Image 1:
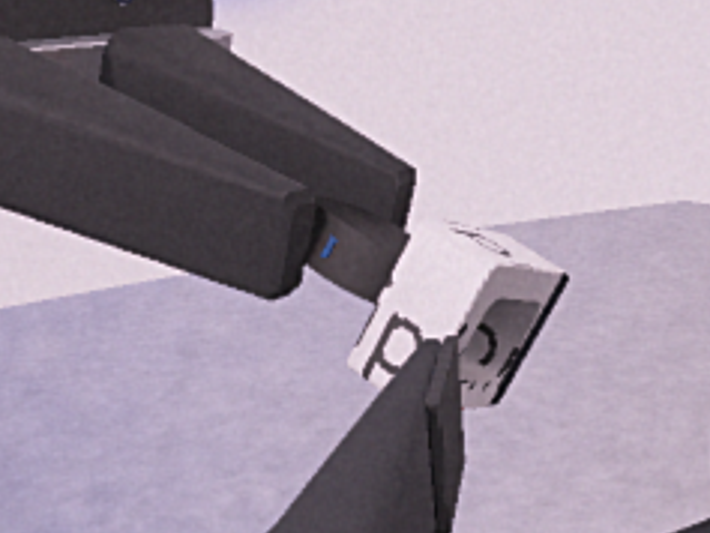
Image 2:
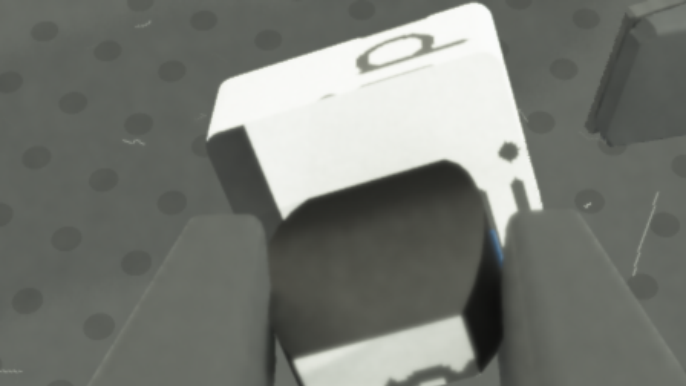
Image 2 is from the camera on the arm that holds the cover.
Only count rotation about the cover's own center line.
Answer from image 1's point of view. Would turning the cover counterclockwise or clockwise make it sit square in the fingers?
Counterclockwise
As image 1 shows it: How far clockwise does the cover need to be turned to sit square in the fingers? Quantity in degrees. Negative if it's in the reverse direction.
-17
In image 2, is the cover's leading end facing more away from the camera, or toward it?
Away
